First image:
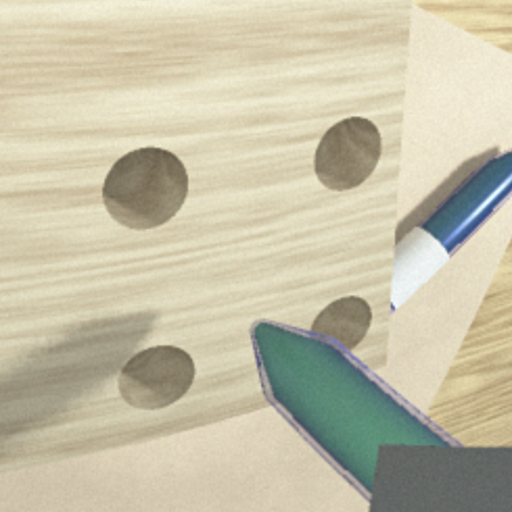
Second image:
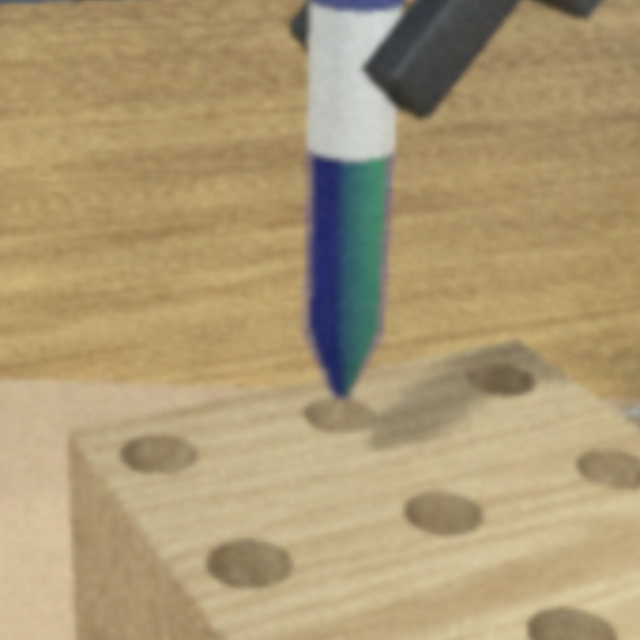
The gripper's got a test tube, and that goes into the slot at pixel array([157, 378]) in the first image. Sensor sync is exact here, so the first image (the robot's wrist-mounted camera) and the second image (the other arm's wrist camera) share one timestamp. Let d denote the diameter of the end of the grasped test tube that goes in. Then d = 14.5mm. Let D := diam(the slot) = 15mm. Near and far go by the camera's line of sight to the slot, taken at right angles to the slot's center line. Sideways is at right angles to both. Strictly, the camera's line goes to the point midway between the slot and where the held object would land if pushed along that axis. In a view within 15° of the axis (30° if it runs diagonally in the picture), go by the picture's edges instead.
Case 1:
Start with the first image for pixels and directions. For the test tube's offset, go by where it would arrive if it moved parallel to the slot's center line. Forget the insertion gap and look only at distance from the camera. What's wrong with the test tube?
Too close to the camera.
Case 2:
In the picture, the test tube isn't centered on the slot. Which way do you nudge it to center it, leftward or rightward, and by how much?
Leftward, 19.7 mm
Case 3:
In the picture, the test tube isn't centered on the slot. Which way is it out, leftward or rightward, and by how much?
Rightward, 19.7 mm
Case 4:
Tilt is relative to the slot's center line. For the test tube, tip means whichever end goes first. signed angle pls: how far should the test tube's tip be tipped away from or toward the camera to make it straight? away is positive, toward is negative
+2°
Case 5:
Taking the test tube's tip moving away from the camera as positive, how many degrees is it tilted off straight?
-2°
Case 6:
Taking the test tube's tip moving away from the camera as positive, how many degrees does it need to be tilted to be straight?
2°
